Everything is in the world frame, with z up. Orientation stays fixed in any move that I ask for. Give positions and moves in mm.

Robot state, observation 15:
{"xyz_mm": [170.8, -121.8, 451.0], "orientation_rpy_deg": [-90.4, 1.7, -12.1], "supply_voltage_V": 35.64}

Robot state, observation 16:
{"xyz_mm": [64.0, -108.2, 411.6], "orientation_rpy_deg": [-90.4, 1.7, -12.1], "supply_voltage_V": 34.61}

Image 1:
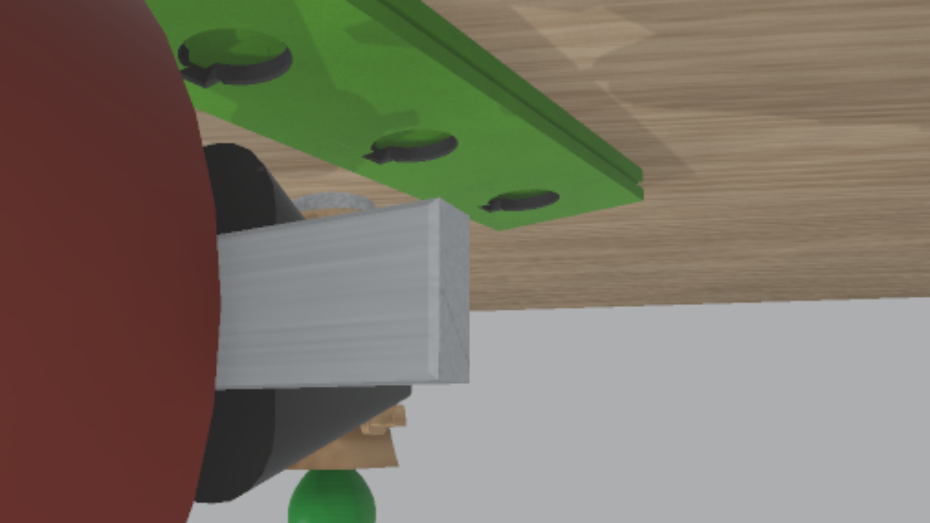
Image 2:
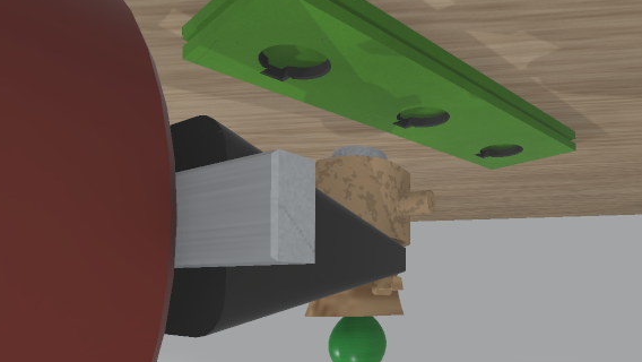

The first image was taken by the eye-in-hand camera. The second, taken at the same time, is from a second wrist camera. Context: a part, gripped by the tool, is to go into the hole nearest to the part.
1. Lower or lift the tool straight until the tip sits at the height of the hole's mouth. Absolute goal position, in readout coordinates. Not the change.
[64.0, -108.2, 387.3]
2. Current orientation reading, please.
[-90.4, 1.7, -12.1]
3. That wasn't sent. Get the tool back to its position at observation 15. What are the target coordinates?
[170.8, -121.8, 451.0]
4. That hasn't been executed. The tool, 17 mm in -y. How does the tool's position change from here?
[0.0, -17.0, 0.0]
